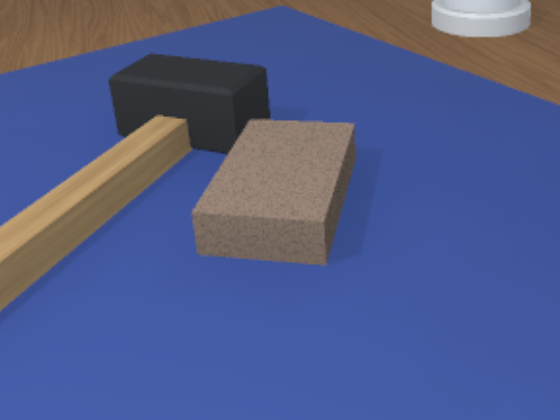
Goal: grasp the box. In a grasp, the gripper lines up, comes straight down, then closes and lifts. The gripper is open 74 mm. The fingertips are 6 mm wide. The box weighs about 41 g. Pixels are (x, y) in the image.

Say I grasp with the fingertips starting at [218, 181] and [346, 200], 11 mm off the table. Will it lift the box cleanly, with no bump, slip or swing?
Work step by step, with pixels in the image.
Way in: clear.
The fingers overlap it by 13 mm from their tips.
Width at the pads: 65 mm
Once gripped, the pads press on it about 10° from head-on.
Weight: about 41 g
Center of mass: [283, 182], 7 mm horizontally from the middle of where it's gripped
The pads can hold that.
Answer: Yes
